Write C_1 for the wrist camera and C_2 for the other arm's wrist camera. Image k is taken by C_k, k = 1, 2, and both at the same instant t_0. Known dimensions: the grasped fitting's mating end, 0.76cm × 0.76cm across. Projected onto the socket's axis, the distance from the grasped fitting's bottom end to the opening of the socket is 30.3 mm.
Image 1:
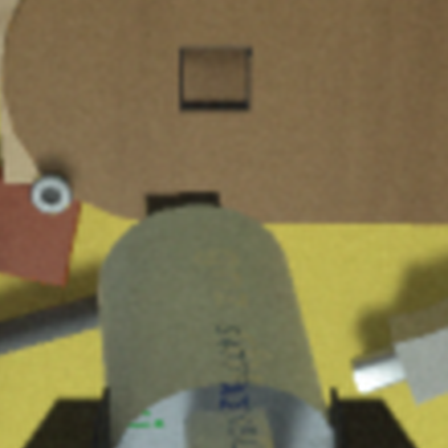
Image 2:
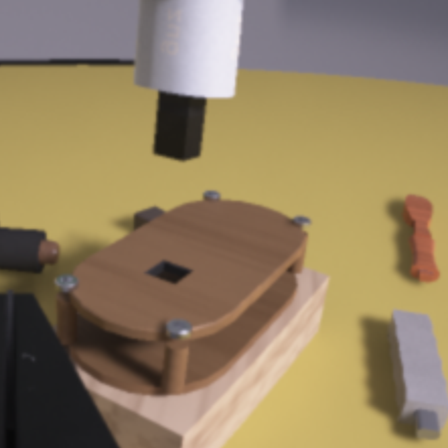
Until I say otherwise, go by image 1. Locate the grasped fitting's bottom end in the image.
(181, 222)

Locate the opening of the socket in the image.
(215, 79)

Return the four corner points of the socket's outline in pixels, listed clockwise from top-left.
(182, 50), (247, 50), (247, 108), (183, 108)

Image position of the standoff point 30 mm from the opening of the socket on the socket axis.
(214, 204)

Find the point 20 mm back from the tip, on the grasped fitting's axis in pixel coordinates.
(199, 333)

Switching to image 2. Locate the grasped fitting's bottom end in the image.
(176, 155)

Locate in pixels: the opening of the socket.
(169, 271)

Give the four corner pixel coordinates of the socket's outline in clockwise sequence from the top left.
(146, 272), (164, 261), (191, 270), (174, 283)

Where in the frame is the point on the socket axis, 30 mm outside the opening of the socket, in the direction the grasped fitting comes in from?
(176, 151)

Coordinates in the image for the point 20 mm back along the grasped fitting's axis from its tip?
(185, 63)

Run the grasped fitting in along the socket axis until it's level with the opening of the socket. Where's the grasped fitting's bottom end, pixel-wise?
(168, 279)

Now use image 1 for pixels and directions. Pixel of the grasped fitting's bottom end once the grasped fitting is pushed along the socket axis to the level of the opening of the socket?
(187, 94)

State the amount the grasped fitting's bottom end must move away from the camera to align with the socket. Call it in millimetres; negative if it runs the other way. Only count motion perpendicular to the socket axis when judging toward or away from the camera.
-2

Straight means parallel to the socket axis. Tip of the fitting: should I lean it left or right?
Right.

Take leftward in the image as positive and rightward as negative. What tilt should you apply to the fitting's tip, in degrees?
-6°

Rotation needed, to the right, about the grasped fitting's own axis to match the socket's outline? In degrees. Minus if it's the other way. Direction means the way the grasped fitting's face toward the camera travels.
0

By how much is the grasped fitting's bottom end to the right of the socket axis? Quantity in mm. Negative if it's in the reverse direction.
-3

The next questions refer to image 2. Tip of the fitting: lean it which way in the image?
Right

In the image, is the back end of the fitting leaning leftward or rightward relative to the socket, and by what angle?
Rightward, 3°
